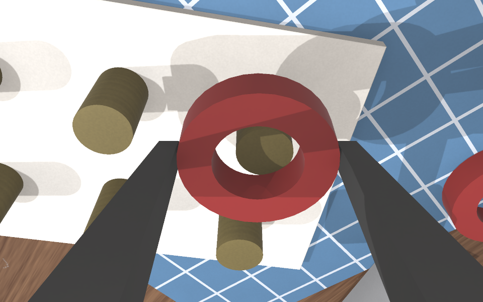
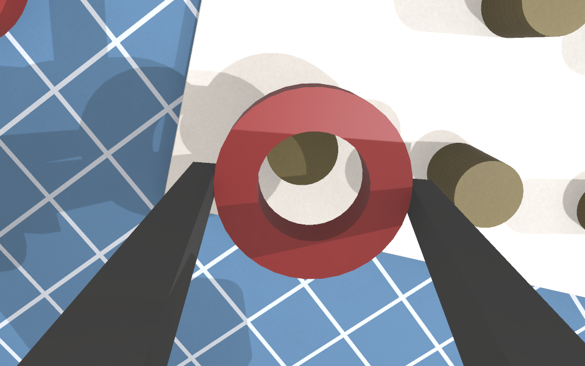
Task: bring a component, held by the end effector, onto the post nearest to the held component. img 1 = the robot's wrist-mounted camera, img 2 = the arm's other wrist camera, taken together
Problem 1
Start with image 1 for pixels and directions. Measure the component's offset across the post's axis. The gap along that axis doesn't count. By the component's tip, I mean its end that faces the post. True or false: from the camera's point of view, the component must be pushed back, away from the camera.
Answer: True
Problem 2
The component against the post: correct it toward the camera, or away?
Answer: away
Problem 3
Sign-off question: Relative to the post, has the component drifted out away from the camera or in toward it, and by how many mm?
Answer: In toward the camera, 6.2 mm
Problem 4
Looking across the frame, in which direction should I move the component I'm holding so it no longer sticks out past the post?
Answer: To the right.
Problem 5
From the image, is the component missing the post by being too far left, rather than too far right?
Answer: Yes
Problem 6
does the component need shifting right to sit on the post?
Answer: yes
